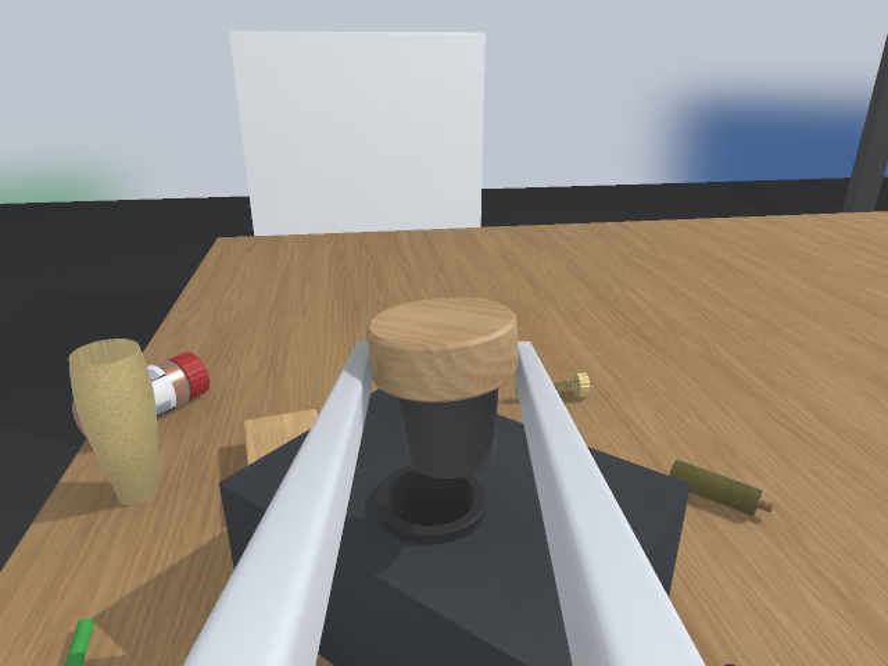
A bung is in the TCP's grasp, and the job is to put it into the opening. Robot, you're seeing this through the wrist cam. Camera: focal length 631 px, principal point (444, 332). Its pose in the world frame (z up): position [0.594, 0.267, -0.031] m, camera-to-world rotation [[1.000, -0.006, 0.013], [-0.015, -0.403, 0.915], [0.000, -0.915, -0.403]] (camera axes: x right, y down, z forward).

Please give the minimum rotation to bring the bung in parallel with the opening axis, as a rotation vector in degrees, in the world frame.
[4, 4, 0]
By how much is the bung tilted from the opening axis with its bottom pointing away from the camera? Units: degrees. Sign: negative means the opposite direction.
-4
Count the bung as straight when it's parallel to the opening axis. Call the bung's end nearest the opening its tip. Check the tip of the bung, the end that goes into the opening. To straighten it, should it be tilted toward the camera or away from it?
Away from it
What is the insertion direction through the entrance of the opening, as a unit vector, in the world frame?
[0.00, 0.00, -1.00]
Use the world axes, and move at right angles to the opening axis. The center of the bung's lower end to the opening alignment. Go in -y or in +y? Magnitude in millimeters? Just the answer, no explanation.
12.4 mm +y
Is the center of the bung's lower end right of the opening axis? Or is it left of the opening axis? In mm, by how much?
6.5 mm right
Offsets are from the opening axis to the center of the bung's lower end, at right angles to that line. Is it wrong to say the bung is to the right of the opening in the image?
No
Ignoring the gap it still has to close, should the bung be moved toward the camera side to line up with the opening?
No
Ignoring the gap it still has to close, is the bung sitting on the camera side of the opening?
Yes
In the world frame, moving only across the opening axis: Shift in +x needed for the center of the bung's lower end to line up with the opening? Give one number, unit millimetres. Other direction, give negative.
-6.4
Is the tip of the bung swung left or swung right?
It's swung right.
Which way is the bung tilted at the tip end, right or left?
Right
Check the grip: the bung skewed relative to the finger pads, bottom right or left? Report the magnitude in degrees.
4° right
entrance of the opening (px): (430, 495)
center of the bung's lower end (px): (451, 454)
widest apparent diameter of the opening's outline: 90 px
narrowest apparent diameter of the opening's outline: 57 px
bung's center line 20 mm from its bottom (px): (446, 391)
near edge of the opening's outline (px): (429, 525)
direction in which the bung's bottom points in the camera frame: [0.07, 0.94, 0.34]
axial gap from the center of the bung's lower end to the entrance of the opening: 24.0 mm
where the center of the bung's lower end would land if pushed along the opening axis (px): (451, 521)
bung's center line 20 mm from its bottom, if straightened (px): (452, 393)
